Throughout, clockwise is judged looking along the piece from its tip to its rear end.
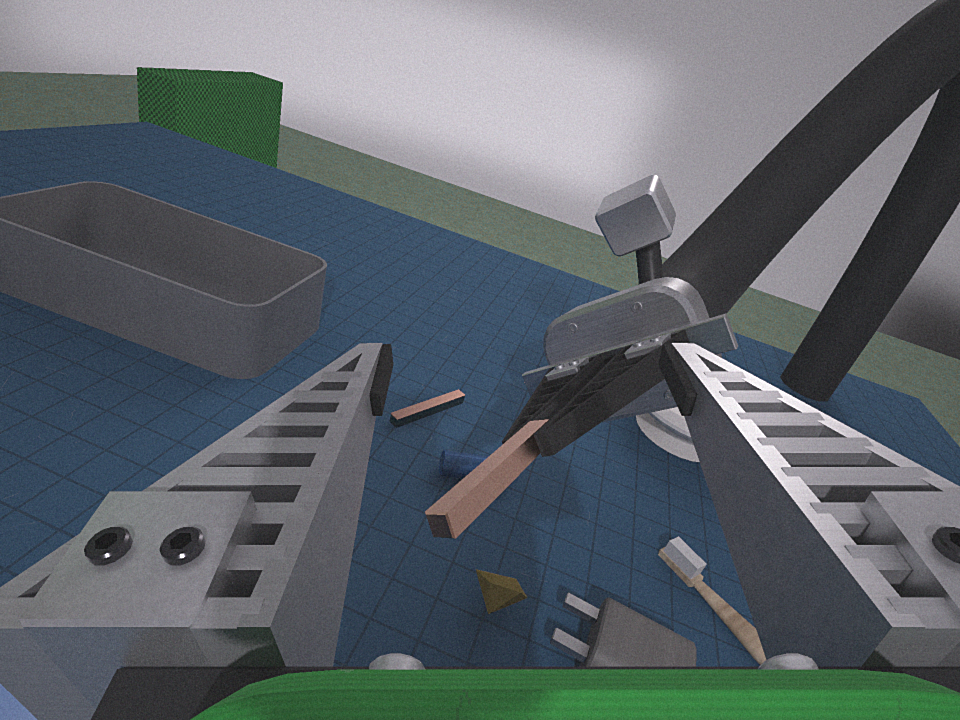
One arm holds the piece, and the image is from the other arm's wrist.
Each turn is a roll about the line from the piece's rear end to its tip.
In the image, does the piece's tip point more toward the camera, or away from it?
toward

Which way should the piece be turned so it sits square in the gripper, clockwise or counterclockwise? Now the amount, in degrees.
counterclockwise, 7°
